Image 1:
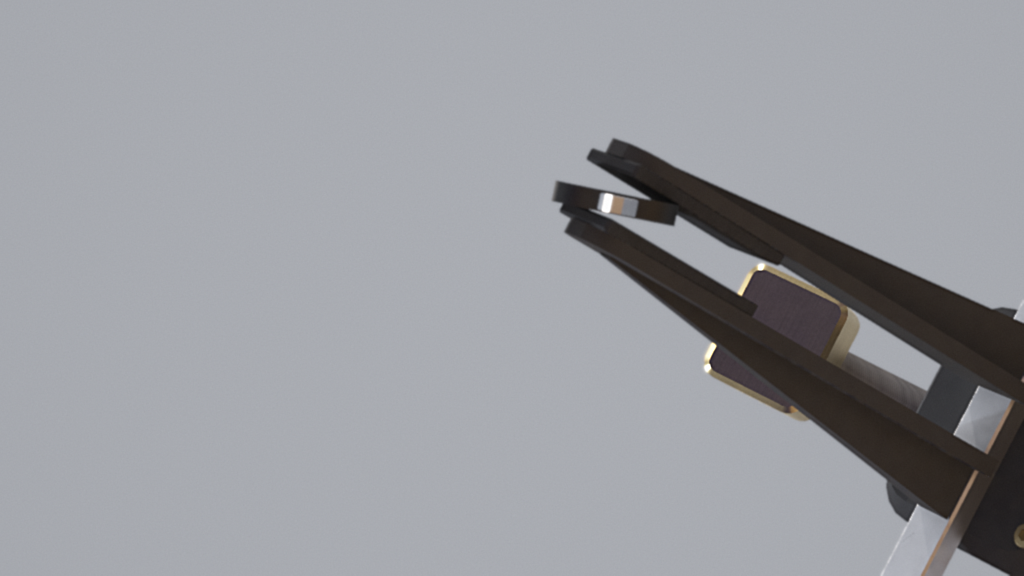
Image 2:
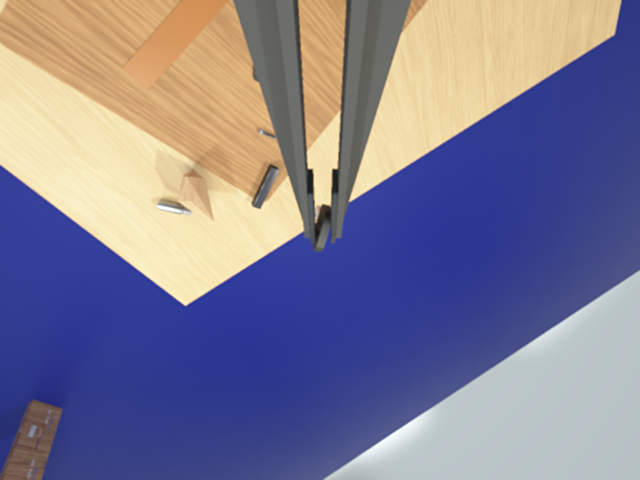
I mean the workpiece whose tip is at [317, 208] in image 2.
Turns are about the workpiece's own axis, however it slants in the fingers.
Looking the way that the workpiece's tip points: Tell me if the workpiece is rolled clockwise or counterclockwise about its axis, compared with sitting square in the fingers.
clockwise
